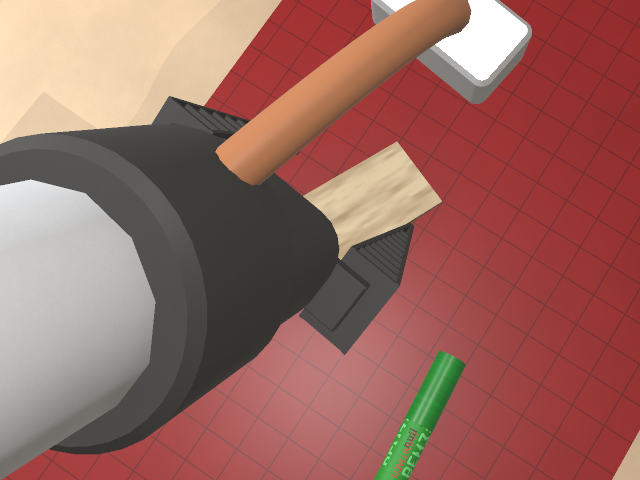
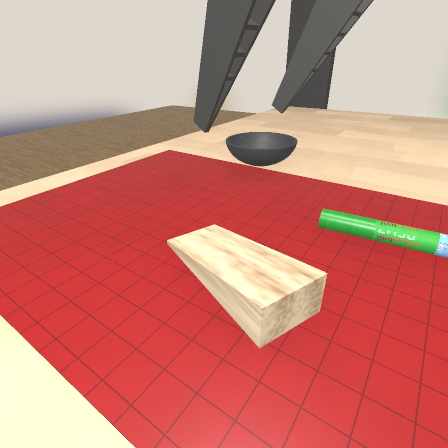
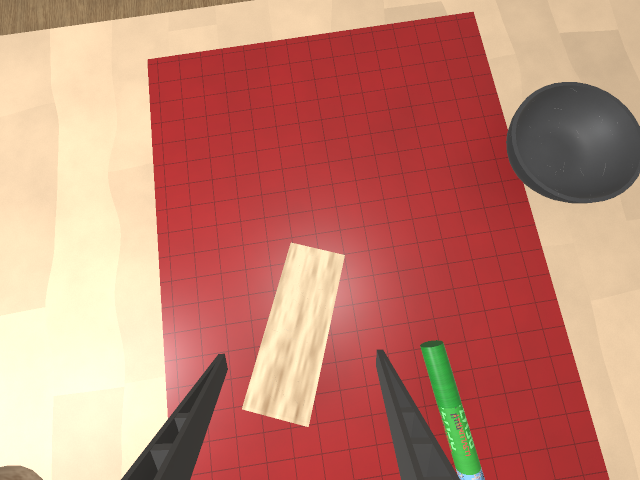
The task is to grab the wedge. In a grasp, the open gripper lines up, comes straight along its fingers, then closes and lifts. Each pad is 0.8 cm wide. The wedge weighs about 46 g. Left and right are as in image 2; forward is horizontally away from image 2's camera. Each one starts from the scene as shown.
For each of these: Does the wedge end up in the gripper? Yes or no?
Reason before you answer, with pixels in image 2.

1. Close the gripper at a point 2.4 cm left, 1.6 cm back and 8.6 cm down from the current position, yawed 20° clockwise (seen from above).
Open fingertips: (156, 282) and (245, 253)
Their height above the table: 1.3 cm
Way in: a finger hits the wedge at (252, 252).
Answer: No

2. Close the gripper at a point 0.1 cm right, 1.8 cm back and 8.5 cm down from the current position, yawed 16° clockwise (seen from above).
Open fingertips: (202, 286) and (282, 252)
Their height above the table: 1.4 cm
Way in: clear.
The fingers overlap it by 1.0 cm from their tips.
Width at the pads: 4.3 cm
Once gripped, the pads press on it head-on.
Weight: about 46 g
Center of mass: (245, 273)
The pads can hold that.
Answer: Yes

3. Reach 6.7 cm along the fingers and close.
Open fingertips: (170, 216) and (232, 187)
Their height above the table: 4.1 cm
Way in: clear.
Between the pads: nothing. They close 3.8 cm short of it.
Answer: No

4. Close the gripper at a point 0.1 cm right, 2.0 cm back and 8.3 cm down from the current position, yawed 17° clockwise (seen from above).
Open fingertips: (202, 284) and (284, 251)
Their height above the table: 1.6 cm
Way in: clear.
The fingers overlap it by 0.8 cm from their tips.
Width at the pads: 4.3 cm
Once gripped, the pads press on it head-on.
Weight: about 46 g
Center of mass: (245, 273)
The pads can hold that.
Answer: Yes

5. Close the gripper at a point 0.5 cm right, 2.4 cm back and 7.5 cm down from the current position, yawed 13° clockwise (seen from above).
Open fingertips: (208, 280) and (290, 243)
Their height above the table: 2.4 cm
Way in: clear.
Between the pads: nothing. They close 0.1 cm short of it.
Answer: No

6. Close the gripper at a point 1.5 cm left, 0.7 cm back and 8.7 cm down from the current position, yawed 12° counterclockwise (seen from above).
Open fingertips: (191, 287) and (240, 238)
Their height above the table: 1.2 cm
Way in: a finger hits the wedge at (246, 238).
Answer: No
